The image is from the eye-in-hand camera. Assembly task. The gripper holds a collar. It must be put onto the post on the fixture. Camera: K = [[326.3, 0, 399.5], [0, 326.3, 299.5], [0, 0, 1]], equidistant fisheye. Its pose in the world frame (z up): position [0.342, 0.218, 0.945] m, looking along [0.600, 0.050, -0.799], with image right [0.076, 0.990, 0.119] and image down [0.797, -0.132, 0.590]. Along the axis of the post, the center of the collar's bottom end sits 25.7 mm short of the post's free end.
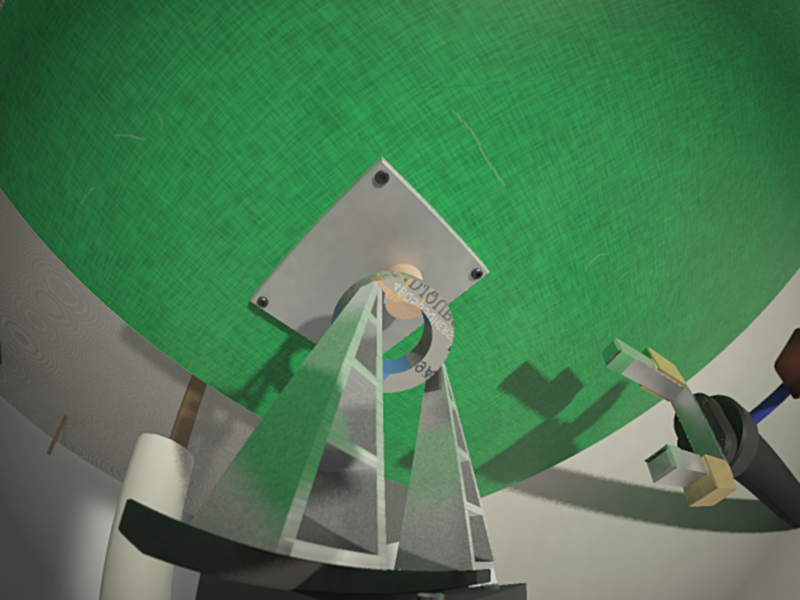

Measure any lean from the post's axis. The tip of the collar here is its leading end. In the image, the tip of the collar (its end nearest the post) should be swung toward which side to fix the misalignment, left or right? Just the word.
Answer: right
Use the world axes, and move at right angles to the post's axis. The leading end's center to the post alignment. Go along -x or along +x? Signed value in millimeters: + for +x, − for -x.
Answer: 8.8
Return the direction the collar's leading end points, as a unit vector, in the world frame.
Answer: [0.31, -0.13, -0.94]
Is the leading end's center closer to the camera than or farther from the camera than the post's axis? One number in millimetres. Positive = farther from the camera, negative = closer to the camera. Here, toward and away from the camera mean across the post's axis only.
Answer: -9.5
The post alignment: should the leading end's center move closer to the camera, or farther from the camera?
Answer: farther
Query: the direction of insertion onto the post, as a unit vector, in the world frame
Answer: [0.00, 0.00, -1.00]
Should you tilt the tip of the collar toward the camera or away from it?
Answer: toward
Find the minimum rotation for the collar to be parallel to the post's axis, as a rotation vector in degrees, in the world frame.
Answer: [8, 18, 0]
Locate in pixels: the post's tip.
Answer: (407, 302)
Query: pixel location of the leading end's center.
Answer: (388, 327)
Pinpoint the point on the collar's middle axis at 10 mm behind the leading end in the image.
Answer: (394, 338)
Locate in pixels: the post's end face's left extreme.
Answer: (385, 306)
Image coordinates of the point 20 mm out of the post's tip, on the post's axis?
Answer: (413, 331)
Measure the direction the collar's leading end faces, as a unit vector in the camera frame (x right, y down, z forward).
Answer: [-0.22, -0.29, 0.93]
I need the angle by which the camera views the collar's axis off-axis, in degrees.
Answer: 24.4°
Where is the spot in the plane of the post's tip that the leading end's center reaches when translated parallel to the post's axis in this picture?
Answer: (383, 289)
